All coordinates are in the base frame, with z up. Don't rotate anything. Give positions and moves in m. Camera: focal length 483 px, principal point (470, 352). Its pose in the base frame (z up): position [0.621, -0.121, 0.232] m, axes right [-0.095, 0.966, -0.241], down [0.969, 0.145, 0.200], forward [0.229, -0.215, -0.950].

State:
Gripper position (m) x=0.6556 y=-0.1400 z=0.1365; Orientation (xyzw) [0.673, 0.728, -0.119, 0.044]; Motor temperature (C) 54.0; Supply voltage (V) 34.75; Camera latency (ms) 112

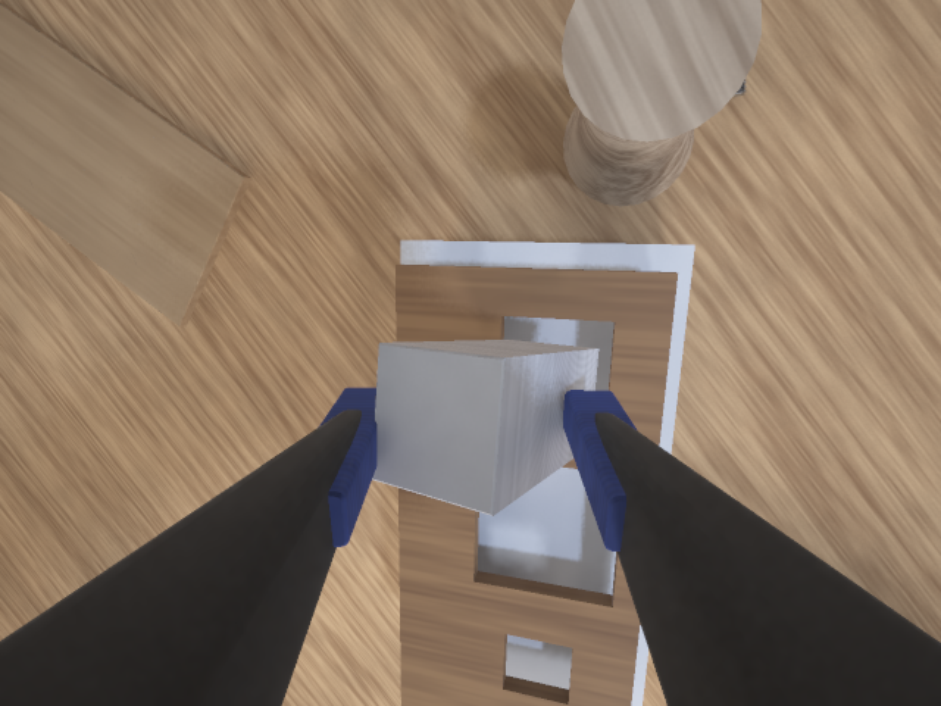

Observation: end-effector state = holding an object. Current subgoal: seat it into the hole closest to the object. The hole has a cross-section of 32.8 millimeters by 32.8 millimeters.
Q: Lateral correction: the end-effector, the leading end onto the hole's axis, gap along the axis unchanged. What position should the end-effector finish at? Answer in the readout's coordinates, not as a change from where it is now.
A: x=0.6546 y=-0.1398 z=0.1365

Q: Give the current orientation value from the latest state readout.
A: [0.673, 0.728, -0.119, 0.044]
